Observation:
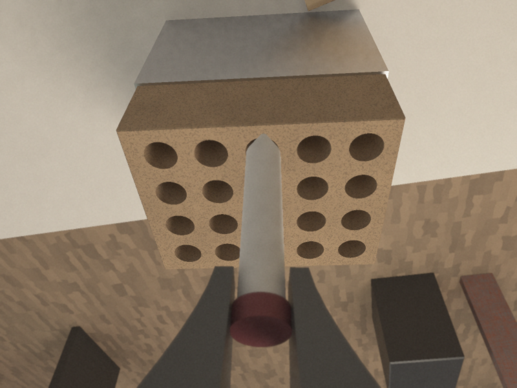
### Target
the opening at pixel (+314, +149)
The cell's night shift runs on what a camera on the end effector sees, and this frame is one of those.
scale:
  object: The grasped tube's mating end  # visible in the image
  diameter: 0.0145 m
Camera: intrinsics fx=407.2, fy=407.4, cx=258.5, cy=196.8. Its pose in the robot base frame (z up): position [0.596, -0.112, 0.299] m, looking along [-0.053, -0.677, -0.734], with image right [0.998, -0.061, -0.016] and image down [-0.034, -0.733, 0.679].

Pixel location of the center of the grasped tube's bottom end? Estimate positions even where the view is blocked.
(263, 137)

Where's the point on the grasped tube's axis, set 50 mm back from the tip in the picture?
(262, 217)

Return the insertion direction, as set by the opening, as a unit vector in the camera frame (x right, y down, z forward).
[0.02, -0.68, 0.73]

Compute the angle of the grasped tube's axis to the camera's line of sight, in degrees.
35 degrees

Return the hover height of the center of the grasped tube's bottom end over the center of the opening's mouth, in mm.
8 mm

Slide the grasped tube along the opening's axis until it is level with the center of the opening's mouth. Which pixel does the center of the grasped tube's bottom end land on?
(263, 126)

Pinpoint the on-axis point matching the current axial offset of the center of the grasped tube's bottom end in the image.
(315, 160)

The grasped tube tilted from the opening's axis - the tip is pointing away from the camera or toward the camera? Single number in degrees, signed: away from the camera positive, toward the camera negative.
0

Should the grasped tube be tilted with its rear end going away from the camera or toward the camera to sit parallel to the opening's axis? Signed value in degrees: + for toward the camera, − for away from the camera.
0

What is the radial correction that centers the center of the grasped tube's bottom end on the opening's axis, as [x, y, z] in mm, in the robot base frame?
[23.5, -14.3, 0.0]

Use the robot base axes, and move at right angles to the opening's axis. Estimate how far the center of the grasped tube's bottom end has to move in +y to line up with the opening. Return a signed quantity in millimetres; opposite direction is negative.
-14

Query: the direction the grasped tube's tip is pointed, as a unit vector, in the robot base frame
[0.00, 0.01, -1.00]

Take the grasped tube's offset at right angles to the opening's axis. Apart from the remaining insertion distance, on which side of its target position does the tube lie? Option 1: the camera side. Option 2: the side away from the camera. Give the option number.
1

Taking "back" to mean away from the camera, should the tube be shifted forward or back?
back

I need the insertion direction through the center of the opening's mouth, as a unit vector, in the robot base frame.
[0.00, 0.00, -1.00]

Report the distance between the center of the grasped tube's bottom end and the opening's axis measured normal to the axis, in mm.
28 mm
